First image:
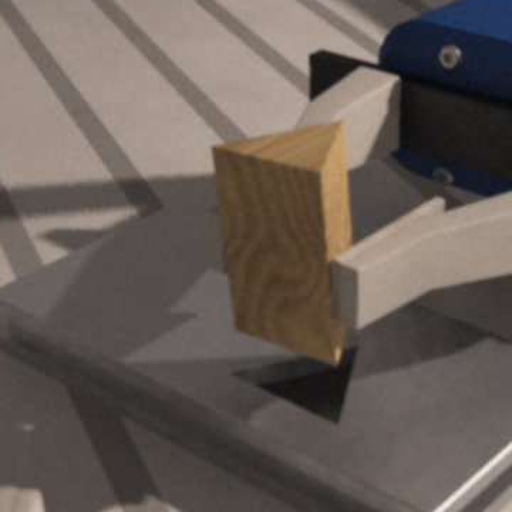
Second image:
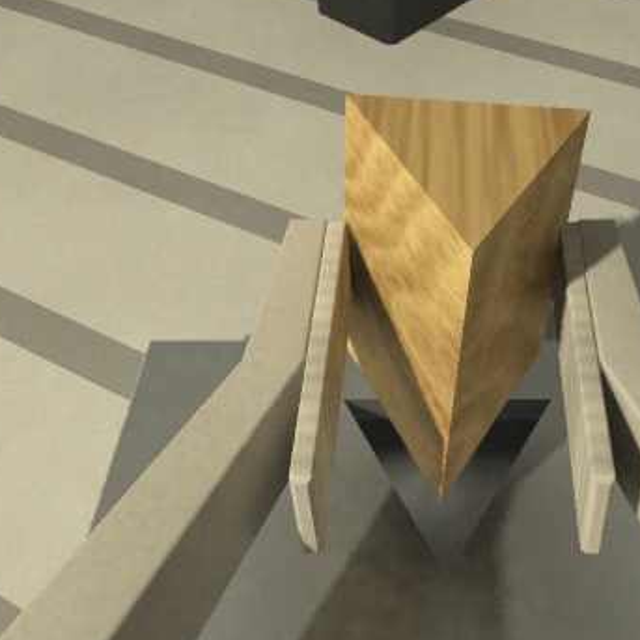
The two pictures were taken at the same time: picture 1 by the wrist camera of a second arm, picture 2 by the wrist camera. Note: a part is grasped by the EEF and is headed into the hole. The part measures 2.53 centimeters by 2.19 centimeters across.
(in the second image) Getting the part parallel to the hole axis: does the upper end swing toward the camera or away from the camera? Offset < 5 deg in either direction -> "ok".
ok
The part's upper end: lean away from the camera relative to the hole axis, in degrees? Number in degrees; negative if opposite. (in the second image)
0
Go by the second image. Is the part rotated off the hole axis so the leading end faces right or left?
Left
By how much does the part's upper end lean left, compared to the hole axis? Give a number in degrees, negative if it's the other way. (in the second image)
-5
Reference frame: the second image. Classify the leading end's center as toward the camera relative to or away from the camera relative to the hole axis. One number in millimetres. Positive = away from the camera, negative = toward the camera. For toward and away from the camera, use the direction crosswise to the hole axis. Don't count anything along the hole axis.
+0.4
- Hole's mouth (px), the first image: (308, 380)
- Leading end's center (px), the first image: (309, 331)
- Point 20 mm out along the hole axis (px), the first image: (307, 292)
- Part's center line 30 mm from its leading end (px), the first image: (295, 185)
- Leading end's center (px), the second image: (441, 391)
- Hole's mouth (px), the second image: (446, 452)
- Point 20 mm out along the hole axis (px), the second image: (446, 349)
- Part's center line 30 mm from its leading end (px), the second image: (463, 203)
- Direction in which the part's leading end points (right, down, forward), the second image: [-0.08, 0.80, 0.60]
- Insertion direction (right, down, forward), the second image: [0.00, 0.79, 0.61]
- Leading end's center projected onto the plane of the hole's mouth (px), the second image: (442, 449)
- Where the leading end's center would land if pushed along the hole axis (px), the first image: (309, 382)
